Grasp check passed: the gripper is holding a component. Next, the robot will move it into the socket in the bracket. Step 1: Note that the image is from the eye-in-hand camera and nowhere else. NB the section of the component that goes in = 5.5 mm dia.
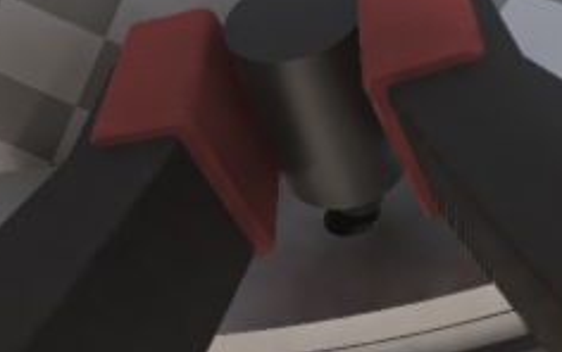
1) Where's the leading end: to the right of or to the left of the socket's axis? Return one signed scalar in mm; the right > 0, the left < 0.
1.7

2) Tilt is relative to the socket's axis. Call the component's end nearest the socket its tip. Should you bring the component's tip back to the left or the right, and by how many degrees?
The right, 5.0°

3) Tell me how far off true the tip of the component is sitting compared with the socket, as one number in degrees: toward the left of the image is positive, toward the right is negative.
5.0°

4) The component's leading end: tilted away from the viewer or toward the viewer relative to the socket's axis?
Away

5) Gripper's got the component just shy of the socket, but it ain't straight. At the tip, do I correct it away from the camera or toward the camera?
Toward

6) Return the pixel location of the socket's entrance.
(351, 214)

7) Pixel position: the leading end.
(359, 198)

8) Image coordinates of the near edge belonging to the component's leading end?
(369, 214)

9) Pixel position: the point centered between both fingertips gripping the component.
(316, 59)

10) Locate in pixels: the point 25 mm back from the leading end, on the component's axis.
(300, 34)

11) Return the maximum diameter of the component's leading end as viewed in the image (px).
51 px

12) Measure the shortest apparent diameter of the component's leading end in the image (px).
36 px

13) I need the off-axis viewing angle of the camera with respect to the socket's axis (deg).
42.1°

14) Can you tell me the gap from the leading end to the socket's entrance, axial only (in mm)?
2.6 mm

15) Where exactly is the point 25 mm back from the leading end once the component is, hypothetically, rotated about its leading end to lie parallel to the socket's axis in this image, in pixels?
(274, 36)

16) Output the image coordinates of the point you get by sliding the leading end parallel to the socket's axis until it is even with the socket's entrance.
(367, 211)
